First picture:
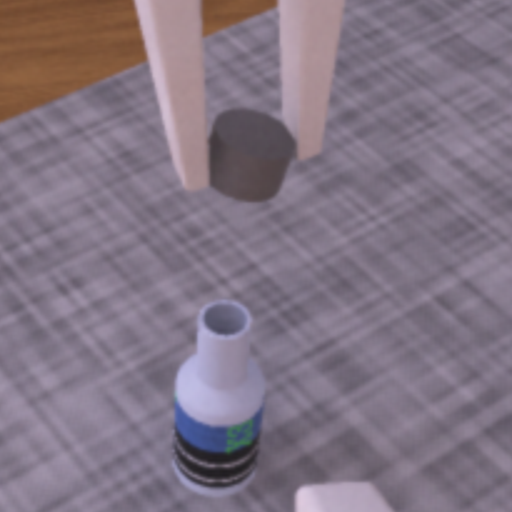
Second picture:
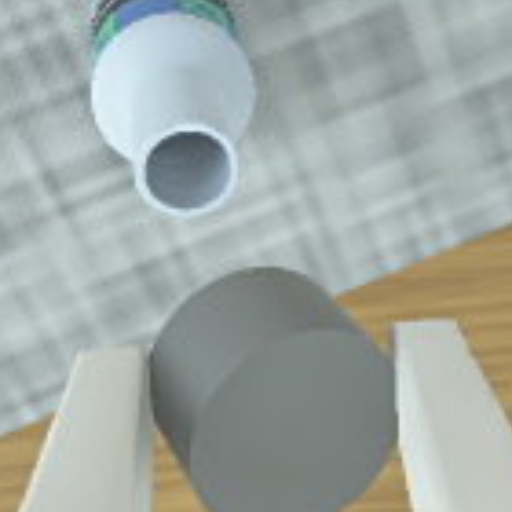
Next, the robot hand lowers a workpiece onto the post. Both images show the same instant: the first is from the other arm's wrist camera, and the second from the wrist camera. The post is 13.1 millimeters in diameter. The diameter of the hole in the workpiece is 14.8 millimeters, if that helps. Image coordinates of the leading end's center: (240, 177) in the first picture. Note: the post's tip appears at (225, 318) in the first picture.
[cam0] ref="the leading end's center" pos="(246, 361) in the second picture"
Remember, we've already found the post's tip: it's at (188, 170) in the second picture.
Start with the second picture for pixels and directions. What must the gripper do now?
Tilt the workpiece's tail end 14 degrees left, pivoting on its leading end. Move the workpiece 2.1 mm left and 1.7 mm away from the camera. Then slide it straight on.
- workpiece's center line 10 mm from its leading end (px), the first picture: (252, 141)
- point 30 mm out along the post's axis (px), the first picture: (231, 231)
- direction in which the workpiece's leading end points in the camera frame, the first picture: [-0.23, 0.76, 0.61]
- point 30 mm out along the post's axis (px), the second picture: (211, 297)
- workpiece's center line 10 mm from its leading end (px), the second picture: (290, 421)
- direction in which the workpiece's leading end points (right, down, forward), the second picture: [-0.45, -0.31, 0.84]
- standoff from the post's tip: 44.8 mm
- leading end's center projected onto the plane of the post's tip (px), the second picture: (202, 155)
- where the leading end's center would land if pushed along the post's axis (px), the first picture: (230, 311)
